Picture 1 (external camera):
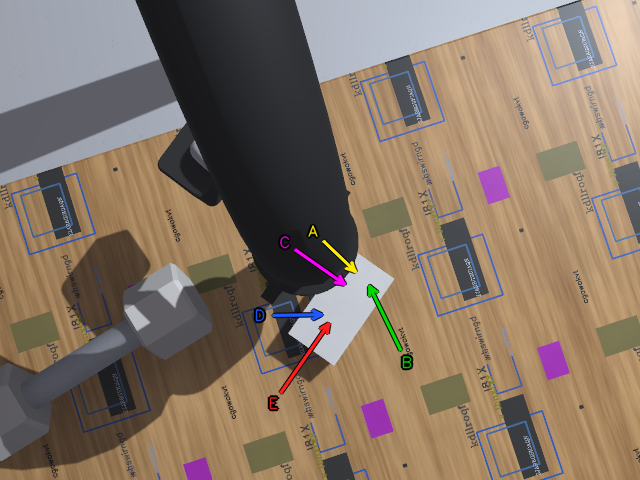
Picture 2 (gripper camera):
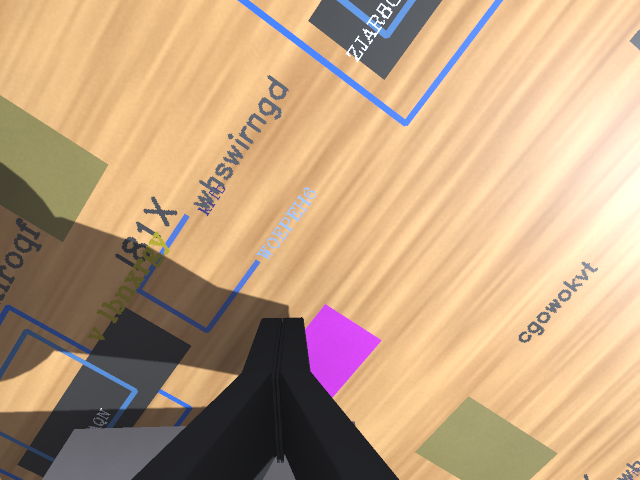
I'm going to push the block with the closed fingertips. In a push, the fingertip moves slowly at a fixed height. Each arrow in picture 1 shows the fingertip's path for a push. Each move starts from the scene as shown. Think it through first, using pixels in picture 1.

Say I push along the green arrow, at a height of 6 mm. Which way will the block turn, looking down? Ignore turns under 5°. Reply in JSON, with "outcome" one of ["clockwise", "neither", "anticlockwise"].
Center of mass: (340, 305)
Path: (400, 349) to (369, 286)
Looking along the push, its line passes 28 mm right of the center of mass.
Pushing on the right turns it counterclockwise.
Answer: {"outcome": "anticlockwise"}

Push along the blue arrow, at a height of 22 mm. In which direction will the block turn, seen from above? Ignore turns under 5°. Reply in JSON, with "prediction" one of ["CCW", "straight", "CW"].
Center of mass: (340, 305)
Path: (273, 315) to (321, 314)
Looking along the push, its line passes 7 mm right of the center of mass.
Pushing on the right turns it counterclockwise.
Answer: {"prediction": "CCW"}
